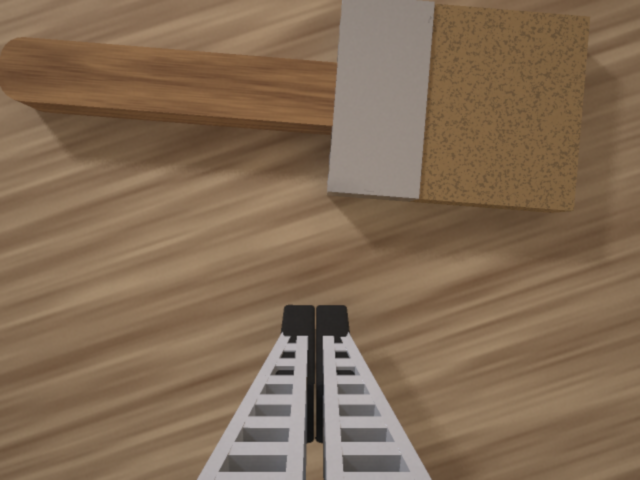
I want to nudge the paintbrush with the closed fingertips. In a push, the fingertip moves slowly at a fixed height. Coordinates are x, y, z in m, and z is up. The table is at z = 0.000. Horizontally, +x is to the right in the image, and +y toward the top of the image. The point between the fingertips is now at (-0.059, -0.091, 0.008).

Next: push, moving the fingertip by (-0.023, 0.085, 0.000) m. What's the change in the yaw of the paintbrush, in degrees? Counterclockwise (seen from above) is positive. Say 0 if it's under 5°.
-23

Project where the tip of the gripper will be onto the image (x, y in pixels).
(237, 42)

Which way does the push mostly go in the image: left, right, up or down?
up

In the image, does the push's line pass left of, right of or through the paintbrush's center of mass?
Left of it
